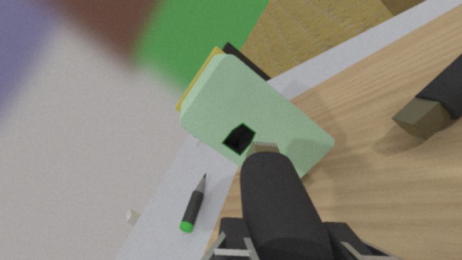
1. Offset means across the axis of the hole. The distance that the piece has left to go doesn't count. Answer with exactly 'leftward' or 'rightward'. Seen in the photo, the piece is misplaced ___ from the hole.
rightward
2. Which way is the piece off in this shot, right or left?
It's off to the right.
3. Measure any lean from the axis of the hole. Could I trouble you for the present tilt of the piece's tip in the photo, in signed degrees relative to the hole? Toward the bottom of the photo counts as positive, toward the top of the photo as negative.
-3°
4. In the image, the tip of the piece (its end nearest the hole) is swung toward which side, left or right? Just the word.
right
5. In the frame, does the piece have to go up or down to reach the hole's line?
It has to go down in the frame.
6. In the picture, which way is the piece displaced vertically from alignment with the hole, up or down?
Up
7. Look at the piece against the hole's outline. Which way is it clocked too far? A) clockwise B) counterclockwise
B
